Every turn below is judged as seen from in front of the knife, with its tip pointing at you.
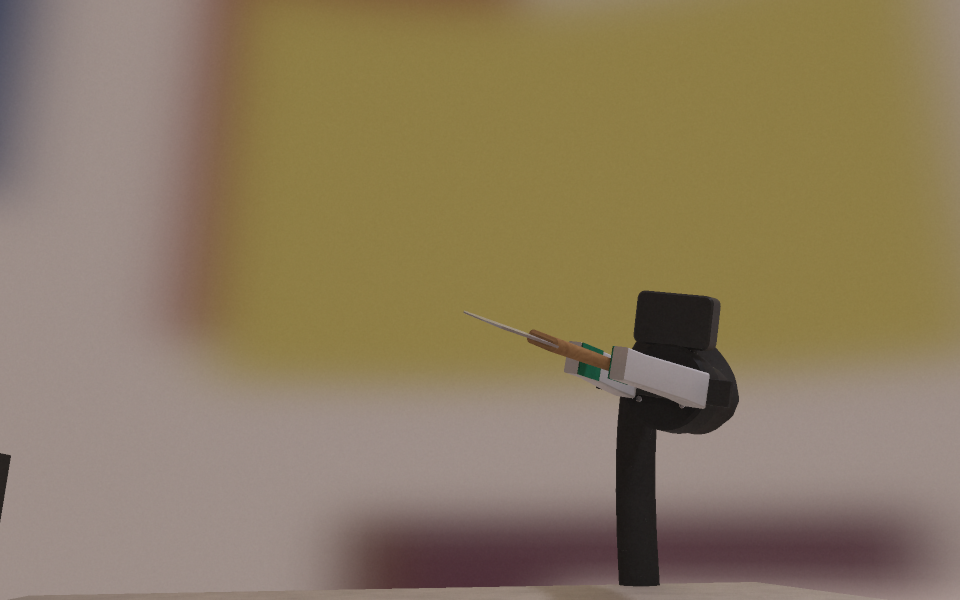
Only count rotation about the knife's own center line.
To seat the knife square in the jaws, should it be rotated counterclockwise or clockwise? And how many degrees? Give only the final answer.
Counterclockwise, 14.0°
